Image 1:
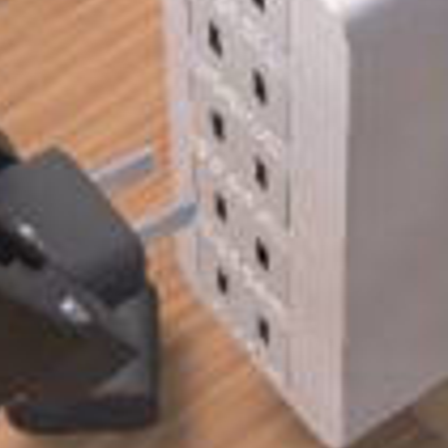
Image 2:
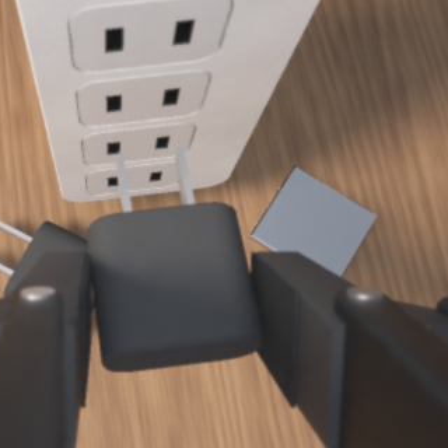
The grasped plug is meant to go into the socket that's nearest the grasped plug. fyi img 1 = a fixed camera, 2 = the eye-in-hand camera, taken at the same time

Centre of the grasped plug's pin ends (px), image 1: (173, 183)
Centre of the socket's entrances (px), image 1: (239, 149)
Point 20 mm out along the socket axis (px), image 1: (146, 207)
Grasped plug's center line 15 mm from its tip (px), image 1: (102, 217)
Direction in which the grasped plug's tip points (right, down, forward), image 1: [0.81, -0.32, 0.49]
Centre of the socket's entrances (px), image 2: (142, 100)
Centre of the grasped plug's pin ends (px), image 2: (149, 156)
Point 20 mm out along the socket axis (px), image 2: (155, 186)
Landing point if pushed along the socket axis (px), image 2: (140, 98)
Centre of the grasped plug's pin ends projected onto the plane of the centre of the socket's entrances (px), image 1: (237, 143)

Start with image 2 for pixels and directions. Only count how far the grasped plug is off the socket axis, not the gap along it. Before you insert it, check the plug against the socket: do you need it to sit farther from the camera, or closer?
Farther

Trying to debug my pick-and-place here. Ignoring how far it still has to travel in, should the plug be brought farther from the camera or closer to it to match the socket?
Farther

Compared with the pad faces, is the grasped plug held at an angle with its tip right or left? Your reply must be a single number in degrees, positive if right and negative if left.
-7

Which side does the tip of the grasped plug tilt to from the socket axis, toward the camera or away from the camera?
Away

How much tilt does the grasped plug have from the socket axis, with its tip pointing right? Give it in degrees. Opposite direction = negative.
-1

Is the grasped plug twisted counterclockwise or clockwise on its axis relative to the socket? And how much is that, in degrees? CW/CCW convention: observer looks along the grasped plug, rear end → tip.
0 deg
